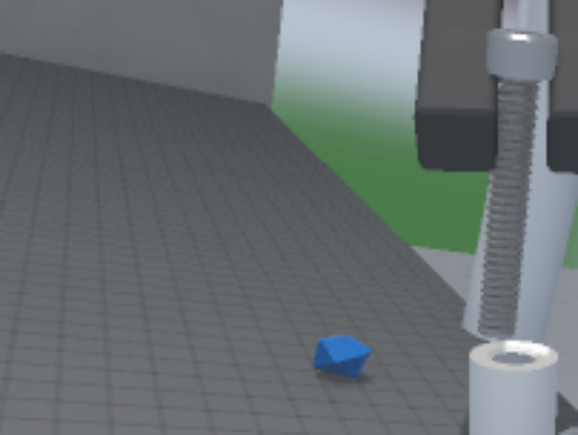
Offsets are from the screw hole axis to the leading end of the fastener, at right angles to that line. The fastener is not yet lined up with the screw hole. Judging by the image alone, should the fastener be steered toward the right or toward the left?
Toward the right
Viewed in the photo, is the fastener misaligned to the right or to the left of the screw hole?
Left
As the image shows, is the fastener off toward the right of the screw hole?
No
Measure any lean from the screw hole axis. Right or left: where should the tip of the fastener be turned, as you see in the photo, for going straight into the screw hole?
right
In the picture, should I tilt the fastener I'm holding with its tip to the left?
No
